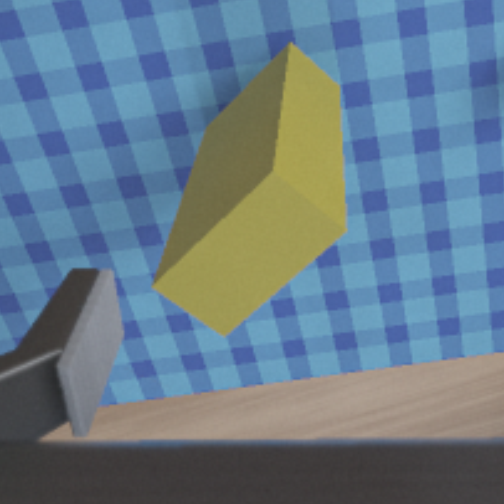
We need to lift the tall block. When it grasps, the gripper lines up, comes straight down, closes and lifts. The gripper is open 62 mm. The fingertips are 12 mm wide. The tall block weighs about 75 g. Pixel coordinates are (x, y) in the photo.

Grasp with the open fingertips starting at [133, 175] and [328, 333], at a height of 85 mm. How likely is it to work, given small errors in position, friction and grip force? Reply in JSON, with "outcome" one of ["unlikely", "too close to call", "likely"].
{"outcome": "too close to call"}
